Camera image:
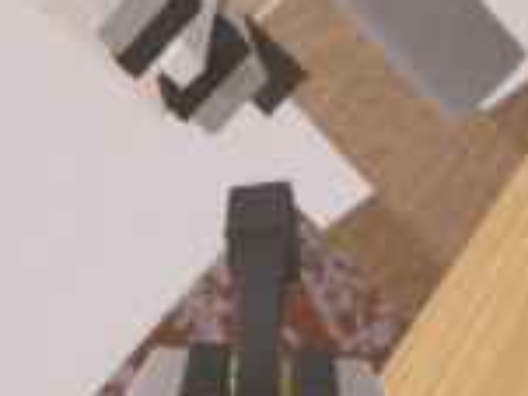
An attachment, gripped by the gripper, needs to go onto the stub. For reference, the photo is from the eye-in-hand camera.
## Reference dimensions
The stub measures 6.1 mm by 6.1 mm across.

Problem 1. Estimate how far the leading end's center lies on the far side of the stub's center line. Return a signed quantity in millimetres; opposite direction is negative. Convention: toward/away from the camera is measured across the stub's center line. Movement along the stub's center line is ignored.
24.3
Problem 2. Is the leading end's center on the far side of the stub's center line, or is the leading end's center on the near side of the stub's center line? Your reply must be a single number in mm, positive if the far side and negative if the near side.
24.3
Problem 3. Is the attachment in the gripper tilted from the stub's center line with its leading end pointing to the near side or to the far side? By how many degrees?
5.4 deg to the far side
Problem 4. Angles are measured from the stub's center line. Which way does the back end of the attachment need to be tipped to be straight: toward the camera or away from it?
The back end needs to be tipped away from the camera.
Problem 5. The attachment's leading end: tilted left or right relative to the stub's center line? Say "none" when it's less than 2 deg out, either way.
none
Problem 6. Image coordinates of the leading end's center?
(264, 212)
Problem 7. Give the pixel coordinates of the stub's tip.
(181, 67)
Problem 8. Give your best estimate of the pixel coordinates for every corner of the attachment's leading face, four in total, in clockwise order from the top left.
(227, 186), (291, 178), (300, 236), (238, 244)
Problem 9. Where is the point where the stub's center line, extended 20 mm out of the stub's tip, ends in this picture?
(171, 115)
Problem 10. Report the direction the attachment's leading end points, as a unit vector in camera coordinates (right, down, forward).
[-0.03, -0.47, 0.88]
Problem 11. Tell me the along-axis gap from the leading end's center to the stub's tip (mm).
3.2
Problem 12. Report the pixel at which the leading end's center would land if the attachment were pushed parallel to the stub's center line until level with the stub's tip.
(265, 204)
